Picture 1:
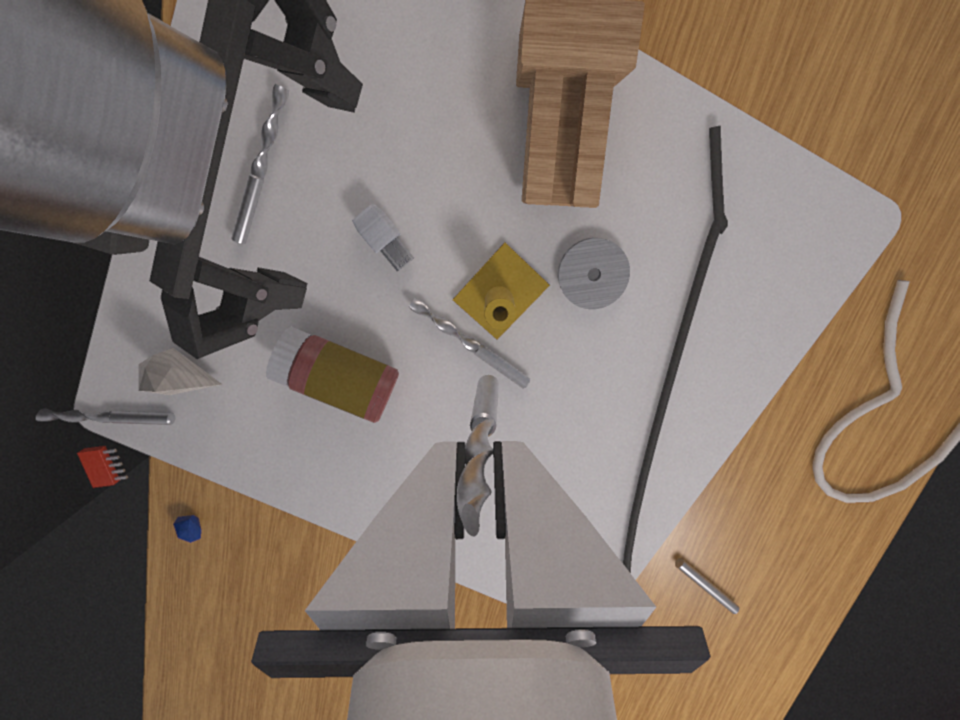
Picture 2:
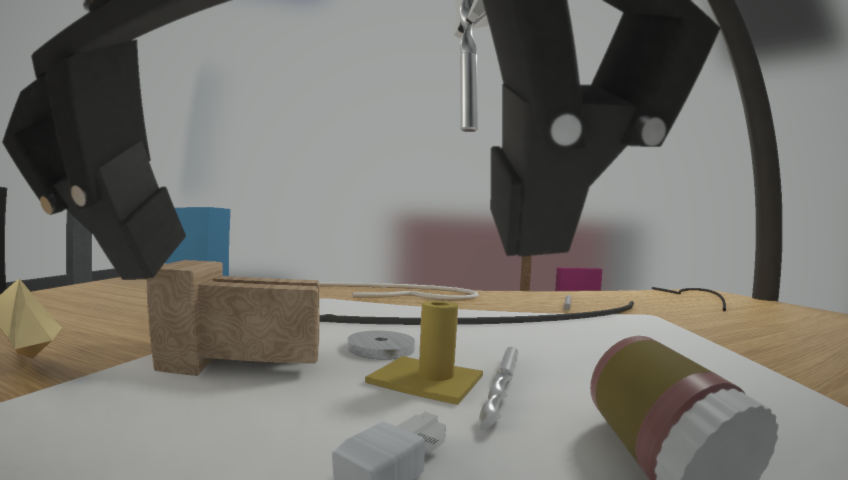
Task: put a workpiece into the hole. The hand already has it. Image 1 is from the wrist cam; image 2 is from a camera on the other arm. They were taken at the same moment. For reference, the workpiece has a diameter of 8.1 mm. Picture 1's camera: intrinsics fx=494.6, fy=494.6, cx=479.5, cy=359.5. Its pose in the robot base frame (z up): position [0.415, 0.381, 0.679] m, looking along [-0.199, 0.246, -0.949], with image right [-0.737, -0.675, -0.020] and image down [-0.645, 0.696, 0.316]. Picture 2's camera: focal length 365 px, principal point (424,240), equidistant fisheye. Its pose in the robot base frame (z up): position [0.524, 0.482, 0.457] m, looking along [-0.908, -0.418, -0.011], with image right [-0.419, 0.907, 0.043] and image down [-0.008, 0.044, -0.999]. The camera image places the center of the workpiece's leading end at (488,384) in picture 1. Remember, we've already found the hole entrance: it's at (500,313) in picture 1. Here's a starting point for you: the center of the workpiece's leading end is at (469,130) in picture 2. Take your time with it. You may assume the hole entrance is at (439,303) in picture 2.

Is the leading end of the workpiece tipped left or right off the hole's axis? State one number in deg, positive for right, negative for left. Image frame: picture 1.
2

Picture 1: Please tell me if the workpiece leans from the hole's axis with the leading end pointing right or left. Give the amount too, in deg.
Right, 2°

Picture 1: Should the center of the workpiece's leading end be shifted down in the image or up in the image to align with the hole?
Up

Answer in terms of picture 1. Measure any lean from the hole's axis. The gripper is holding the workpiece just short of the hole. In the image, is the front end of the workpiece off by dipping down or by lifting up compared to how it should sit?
down

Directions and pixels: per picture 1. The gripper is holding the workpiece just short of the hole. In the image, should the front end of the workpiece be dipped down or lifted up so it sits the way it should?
up

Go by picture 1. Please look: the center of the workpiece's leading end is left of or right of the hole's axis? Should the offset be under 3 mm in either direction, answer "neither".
Left

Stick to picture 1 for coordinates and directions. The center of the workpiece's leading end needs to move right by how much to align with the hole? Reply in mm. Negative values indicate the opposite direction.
5.9

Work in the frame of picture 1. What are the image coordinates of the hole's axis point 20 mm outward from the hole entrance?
(501,323)

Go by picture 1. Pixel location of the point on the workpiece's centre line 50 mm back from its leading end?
(480,442)

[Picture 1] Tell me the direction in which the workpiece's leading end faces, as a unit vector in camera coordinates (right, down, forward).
[0.06, -0.28, 0.96]

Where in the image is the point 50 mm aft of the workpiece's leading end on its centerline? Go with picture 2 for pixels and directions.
(468,35)

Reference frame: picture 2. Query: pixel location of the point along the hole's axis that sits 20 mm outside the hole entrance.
(442,260)

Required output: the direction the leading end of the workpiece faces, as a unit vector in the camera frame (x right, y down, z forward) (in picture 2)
[-0.02, 1.00, 0.06]

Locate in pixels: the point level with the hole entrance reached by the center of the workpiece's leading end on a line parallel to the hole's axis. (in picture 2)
(462,305)

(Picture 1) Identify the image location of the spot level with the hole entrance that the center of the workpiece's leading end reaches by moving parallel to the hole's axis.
(488,329)

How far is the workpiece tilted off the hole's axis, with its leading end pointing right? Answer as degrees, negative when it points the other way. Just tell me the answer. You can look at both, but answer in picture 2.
1

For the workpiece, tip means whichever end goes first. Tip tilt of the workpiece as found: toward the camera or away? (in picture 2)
As found, the tip is tilted 3° away from the camera.

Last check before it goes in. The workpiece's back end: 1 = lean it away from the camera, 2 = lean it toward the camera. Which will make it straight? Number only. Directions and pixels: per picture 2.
1

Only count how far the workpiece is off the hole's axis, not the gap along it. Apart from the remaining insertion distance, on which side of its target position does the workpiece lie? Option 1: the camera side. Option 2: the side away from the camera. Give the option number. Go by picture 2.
1
